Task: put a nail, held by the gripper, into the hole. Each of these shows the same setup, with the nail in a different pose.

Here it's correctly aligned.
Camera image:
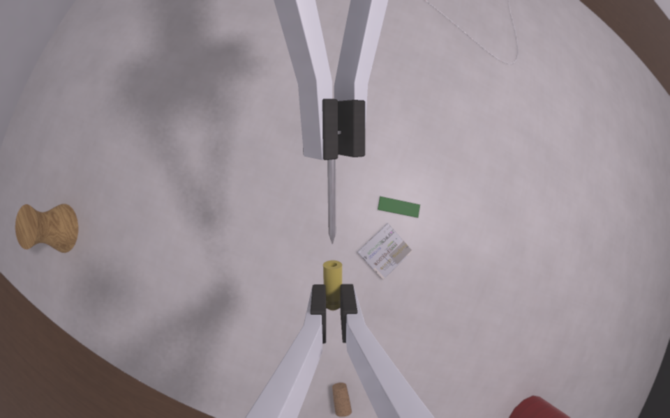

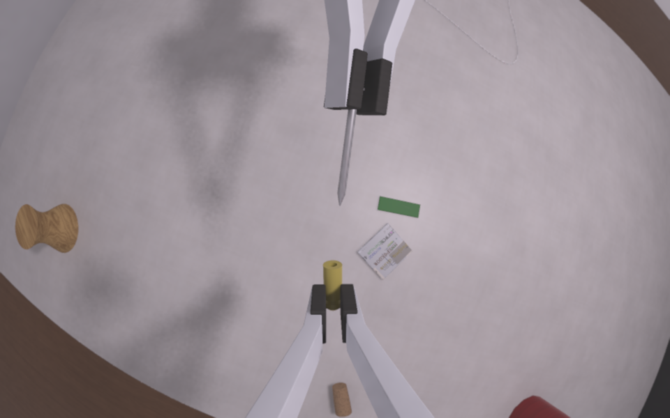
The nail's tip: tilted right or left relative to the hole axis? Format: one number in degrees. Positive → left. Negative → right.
7.6
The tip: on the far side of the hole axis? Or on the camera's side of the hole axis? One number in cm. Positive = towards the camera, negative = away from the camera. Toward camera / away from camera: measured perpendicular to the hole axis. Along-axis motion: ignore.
0.30
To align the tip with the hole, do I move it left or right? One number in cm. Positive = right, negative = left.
-0.32

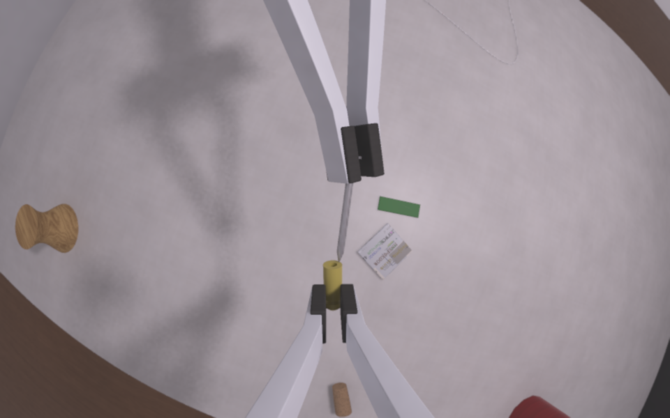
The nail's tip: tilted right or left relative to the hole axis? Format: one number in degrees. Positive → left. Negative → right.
7.3
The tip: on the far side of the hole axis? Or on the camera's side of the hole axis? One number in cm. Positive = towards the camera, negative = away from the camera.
-0.18
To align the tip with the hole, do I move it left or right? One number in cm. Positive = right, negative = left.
-0.28

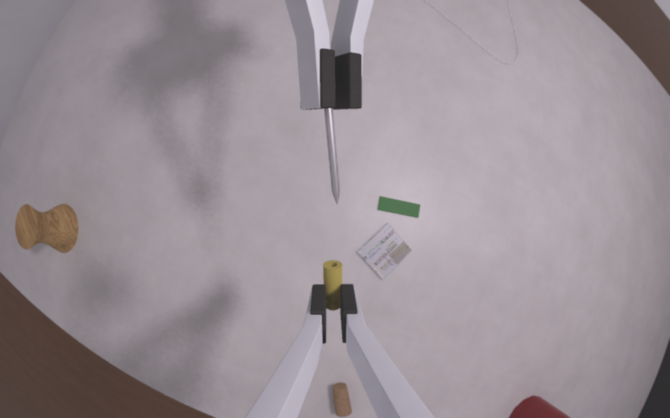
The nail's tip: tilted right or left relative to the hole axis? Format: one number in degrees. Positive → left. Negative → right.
-4.8
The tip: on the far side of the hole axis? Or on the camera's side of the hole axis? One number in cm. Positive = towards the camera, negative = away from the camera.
0.31
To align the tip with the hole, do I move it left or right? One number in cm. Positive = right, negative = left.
-0.21

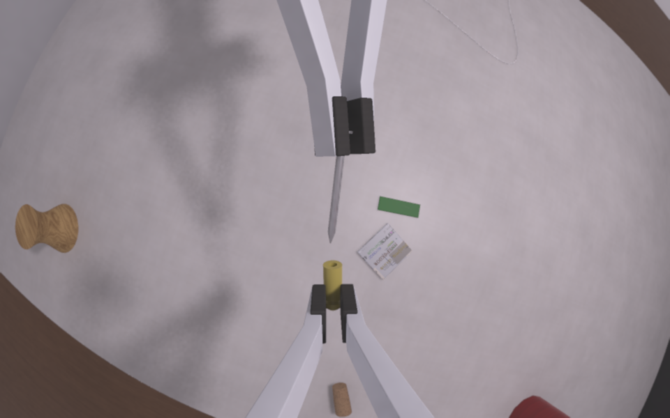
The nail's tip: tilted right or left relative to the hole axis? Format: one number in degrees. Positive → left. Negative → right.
6.8
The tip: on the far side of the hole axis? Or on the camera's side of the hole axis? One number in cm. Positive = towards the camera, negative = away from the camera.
0.08
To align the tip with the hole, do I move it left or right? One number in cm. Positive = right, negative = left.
0.09

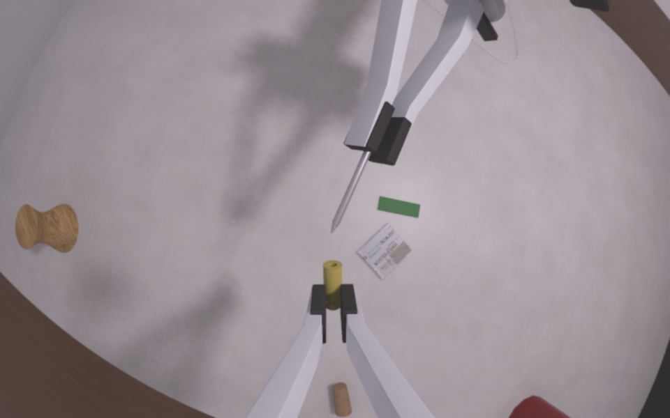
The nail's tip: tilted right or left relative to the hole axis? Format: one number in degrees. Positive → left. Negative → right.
24.7
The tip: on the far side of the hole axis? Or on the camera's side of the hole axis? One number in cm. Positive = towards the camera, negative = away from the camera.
-0.24
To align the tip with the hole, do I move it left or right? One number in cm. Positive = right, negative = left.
0.05

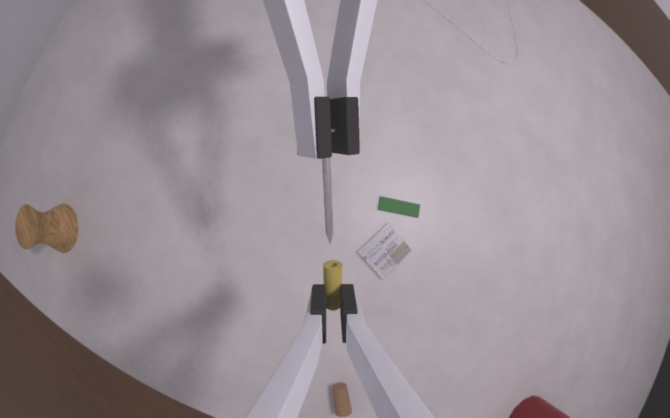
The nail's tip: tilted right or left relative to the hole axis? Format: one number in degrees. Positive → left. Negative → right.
-1.8
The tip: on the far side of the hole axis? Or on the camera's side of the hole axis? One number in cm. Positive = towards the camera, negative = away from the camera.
0.10
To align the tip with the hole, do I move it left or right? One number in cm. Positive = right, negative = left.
0.10

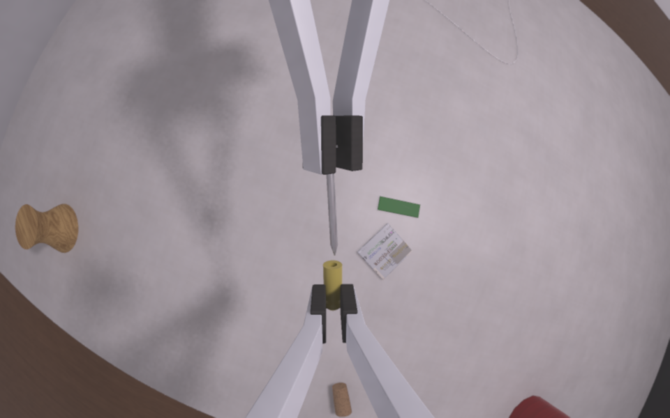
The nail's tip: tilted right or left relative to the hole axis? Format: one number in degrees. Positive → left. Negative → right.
-2.5
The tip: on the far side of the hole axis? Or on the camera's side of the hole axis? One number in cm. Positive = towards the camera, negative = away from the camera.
-0.06
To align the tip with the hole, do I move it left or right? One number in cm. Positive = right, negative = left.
-0.10
